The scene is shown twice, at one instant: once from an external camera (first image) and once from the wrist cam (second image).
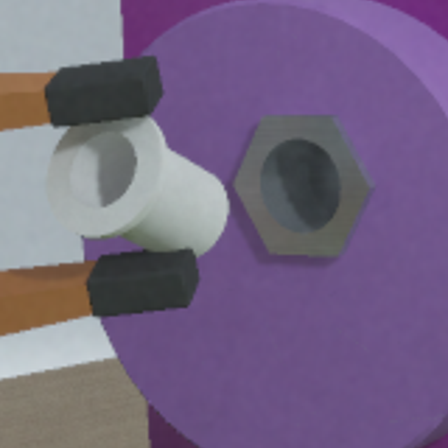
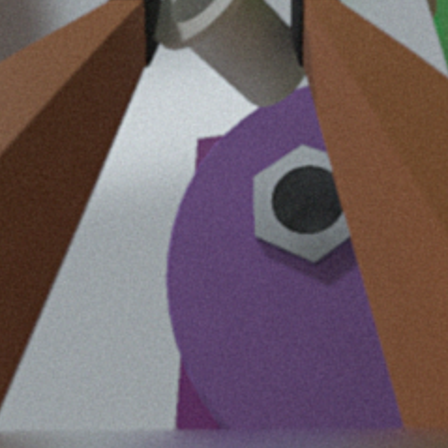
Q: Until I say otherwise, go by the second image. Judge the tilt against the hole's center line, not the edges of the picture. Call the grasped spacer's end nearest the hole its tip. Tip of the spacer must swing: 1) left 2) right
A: 1
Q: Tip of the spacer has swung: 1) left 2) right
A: 2
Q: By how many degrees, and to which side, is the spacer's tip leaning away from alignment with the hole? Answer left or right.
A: 25 degrees, right
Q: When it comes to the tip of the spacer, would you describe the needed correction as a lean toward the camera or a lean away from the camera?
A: Away
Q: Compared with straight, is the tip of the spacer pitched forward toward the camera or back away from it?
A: The tip is pitched forward toward the camera.
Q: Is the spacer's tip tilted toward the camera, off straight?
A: Yes.
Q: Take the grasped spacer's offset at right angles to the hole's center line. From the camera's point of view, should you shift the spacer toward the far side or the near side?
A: The near side
